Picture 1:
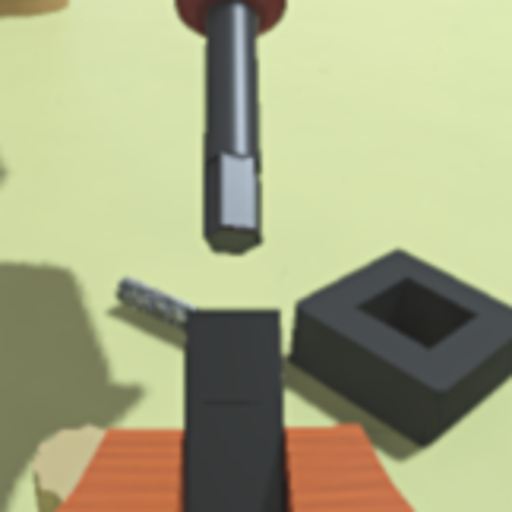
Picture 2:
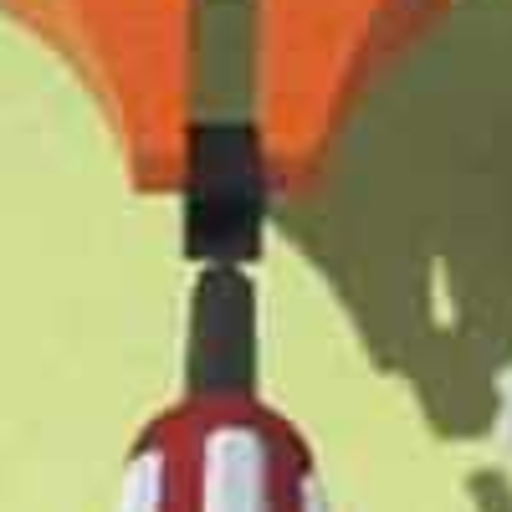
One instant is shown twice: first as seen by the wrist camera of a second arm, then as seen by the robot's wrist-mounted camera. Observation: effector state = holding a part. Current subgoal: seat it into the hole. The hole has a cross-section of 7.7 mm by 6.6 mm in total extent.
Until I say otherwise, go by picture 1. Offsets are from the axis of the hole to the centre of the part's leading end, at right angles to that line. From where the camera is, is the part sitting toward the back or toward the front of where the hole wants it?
back
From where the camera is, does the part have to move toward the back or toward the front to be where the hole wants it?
front
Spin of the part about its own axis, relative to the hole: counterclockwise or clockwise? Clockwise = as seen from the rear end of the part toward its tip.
Clockwise
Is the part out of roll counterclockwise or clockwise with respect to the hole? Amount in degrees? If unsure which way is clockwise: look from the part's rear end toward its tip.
17° clockwise
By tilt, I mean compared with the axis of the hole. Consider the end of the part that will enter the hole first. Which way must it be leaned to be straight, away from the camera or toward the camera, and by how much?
Away from the camera, 2°
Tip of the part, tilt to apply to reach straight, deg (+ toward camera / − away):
-2°
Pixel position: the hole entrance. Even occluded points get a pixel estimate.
(233, 330)
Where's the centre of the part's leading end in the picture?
(232, 243)
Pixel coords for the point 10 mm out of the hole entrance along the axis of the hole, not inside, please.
(232, 244)
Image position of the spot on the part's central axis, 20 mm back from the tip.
(231, 107)
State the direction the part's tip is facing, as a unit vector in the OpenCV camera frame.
[0.00, 0.89, -0.45]
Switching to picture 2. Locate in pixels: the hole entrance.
(223, 220)
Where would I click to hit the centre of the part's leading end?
(222, 286)
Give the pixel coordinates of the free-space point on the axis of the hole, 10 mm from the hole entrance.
(223, 249)
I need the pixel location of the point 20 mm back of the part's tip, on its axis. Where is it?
(221, 371)
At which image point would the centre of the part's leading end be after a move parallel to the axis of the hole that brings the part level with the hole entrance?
(222, 247)
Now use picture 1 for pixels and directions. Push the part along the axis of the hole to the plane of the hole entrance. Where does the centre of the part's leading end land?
(233, 343)
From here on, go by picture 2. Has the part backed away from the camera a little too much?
Yes
